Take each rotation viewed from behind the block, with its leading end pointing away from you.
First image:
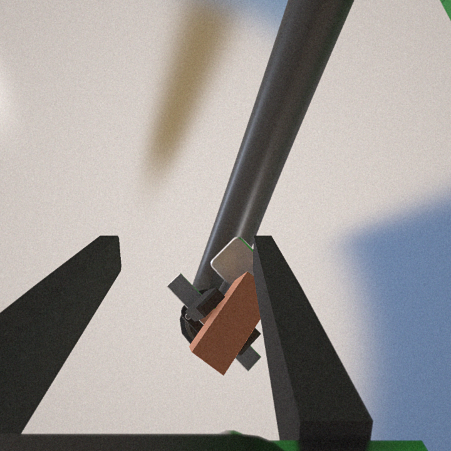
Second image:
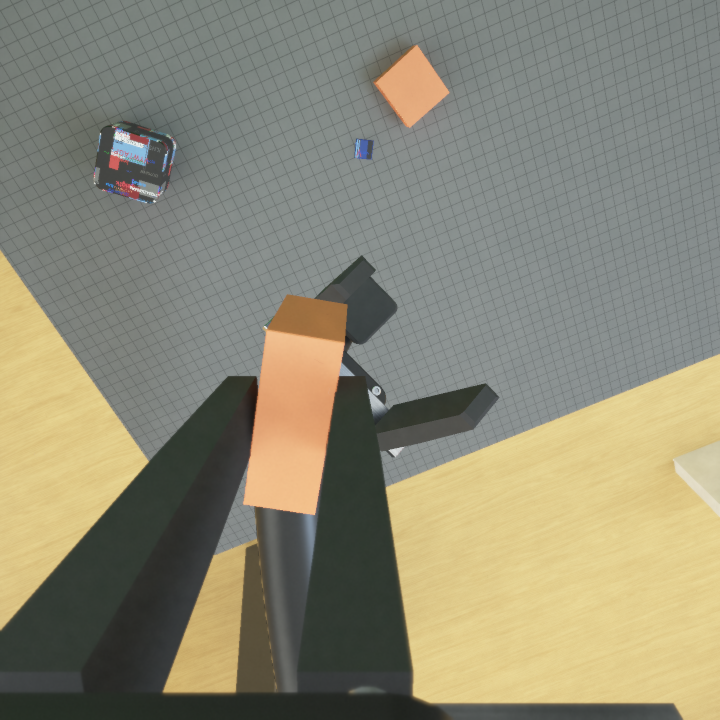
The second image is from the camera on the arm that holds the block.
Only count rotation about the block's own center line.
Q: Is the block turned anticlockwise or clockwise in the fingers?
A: clockwise

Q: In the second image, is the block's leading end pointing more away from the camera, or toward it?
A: away

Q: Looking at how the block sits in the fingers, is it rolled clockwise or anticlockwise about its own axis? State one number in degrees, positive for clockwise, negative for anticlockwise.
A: 10
